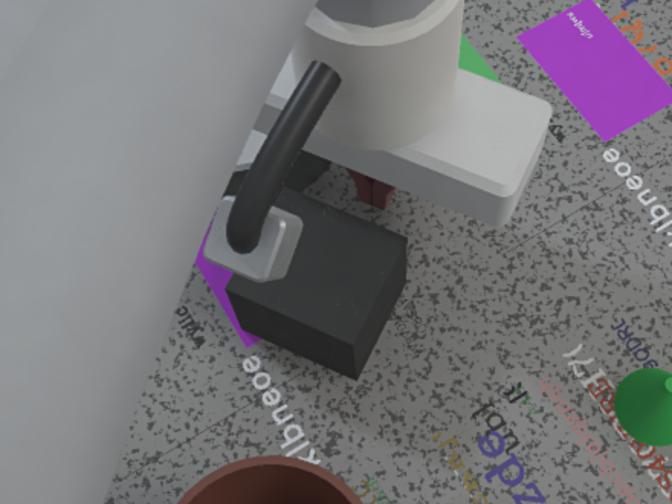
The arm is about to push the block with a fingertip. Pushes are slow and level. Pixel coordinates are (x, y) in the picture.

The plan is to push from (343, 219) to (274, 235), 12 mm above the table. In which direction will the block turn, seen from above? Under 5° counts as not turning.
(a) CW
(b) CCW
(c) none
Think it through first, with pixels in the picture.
In the picture, it goes mostly left.
The center of mass is at (321, 285). Projected to the push's height, it's at (323, 297).
The push's line passes above the center of mass.
Pushing left, above the center of mass, turns it counterclockwise.
Answer: b
